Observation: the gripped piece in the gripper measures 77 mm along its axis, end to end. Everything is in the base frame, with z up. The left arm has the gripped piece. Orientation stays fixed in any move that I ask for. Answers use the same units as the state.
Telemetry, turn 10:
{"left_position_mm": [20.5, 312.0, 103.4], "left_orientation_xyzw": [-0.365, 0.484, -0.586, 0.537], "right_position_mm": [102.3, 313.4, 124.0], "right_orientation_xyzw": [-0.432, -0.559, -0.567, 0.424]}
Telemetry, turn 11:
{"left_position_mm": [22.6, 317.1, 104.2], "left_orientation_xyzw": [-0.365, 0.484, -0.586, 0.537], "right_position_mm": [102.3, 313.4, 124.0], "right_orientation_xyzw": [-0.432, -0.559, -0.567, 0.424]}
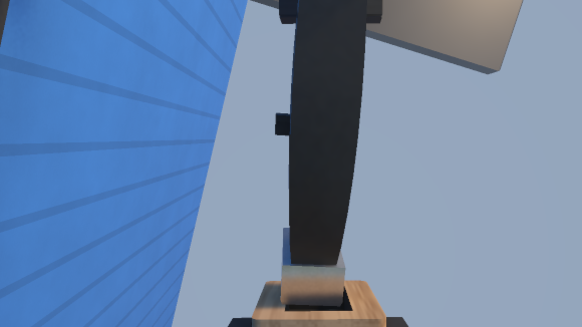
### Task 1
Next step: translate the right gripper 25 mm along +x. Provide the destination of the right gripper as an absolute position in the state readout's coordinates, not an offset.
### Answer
[127.3, 313.4, 124.0]
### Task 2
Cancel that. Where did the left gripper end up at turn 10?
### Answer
[20.5, 312.0, 103.4]
